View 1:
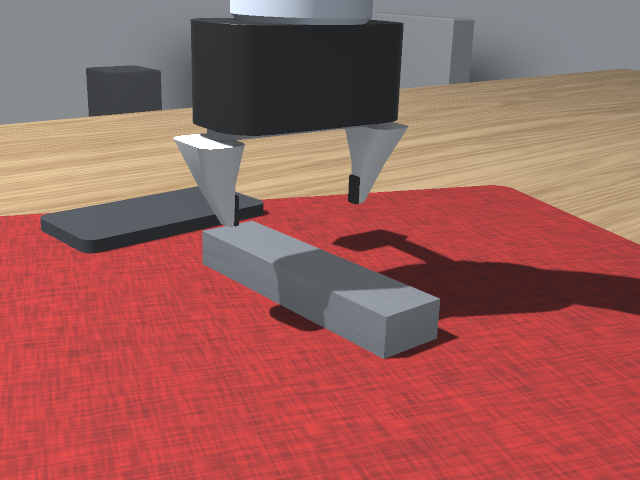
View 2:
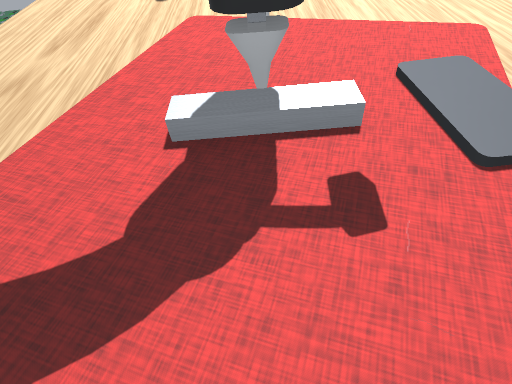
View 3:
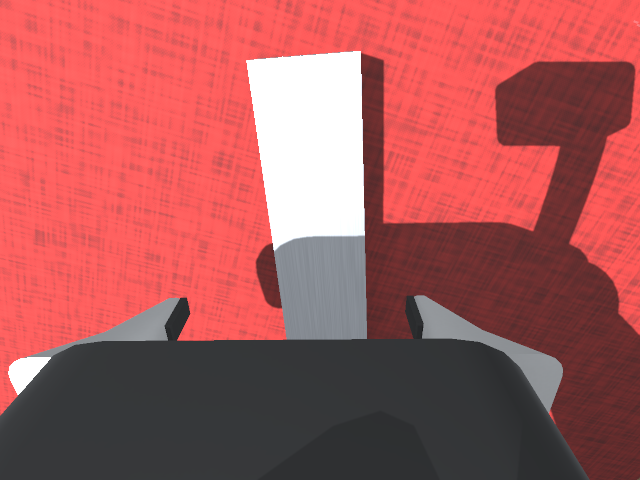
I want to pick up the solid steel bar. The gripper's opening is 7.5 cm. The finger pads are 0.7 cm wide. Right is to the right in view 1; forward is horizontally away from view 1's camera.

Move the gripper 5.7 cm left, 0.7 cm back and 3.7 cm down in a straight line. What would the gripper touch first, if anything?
The solid steel bar
